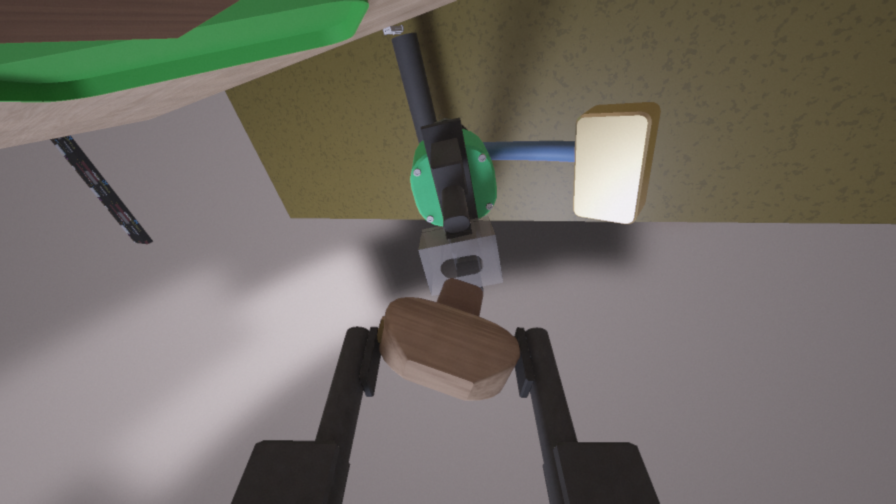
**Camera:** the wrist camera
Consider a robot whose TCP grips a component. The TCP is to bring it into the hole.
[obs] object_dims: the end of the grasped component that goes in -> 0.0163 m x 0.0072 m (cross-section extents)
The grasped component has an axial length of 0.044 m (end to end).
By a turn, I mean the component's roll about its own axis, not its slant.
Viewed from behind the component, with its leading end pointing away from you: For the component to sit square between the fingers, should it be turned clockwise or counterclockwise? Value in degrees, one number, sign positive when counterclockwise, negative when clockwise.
14

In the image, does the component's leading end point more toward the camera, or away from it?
away

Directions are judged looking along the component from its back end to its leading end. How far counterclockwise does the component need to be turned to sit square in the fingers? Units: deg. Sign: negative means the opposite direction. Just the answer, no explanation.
14
